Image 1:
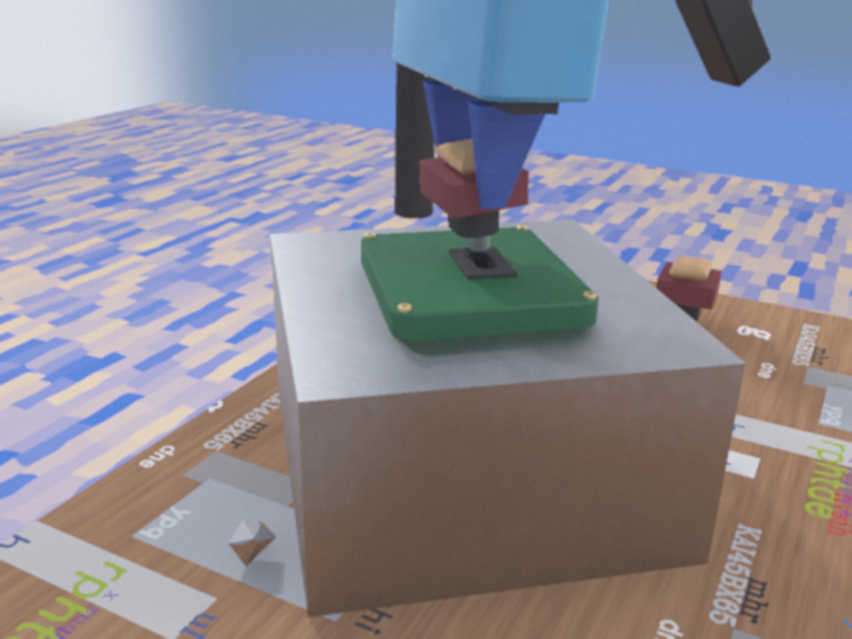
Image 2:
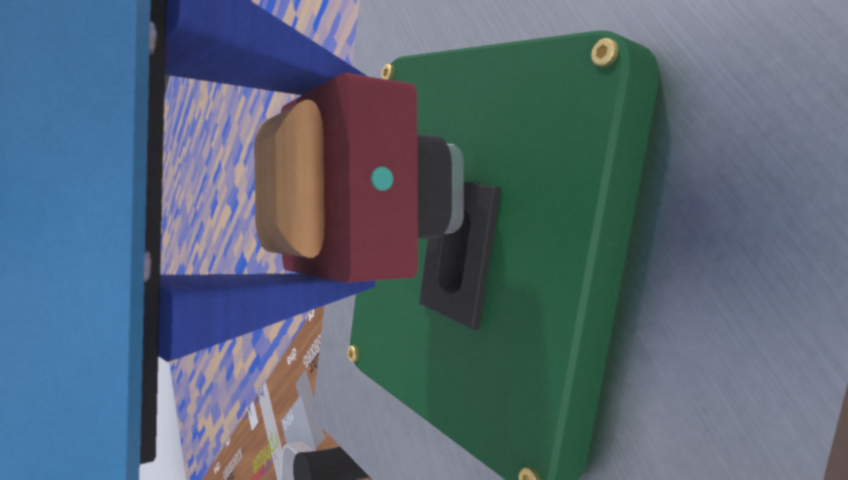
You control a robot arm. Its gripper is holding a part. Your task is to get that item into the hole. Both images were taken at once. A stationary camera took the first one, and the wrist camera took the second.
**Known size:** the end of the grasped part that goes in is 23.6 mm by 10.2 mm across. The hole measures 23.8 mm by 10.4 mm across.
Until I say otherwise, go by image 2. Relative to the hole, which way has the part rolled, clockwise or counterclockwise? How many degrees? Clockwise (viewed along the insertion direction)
counterclockwise, 10°
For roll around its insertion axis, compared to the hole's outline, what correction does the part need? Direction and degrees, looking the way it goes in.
Clockwise 10°
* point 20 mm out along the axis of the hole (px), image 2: [392, 249]
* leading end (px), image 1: [473, 242]
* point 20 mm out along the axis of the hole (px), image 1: [484, 220]
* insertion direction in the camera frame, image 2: [0.79, 0.03, 0.61]
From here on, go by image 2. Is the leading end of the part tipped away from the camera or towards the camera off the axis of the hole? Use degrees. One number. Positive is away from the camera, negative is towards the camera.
-4
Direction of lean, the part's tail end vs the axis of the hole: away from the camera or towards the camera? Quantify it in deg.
away, 4°
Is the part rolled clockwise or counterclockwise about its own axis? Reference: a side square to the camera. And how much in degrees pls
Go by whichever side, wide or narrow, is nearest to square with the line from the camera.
counterclockwise, 4°
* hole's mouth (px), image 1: [482, 259]
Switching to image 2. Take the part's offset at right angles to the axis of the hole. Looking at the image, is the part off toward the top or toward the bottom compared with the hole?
It's off toward the top of the image.
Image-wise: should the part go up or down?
Down
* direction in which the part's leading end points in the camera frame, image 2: [0.84, -0.02, 0.55]
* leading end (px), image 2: [452, 189]
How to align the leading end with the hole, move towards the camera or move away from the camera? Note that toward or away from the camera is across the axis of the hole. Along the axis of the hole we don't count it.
away
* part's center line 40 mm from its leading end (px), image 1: [473, 166]
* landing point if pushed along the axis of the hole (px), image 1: [473, 248]
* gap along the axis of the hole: 3 mm
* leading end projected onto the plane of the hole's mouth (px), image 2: [461, 189]
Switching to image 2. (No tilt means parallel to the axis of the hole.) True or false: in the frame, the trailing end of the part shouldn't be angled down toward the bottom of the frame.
True
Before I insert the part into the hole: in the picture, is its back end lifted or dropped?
Dropped
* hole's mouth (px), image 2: [452, 250]
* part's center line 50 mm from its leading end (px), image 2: [266, 182]
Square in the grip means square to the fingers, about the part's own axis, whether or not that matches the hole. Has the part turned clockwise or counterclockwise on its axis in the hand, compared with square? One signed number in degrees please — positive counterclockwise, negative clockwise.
0
